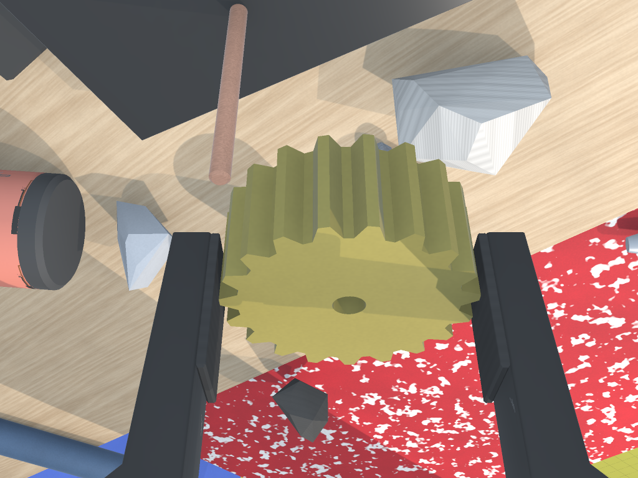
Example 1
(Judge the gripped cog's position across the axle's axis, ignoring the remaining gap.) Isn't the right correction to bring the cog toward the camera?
No
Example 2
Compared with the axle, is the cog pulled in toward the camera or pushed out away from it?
Pulled in
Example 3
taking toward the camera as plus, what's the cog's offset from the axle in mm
+18 mm
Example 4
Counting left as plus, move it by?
26 mm
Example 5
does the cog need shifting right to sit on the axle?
no
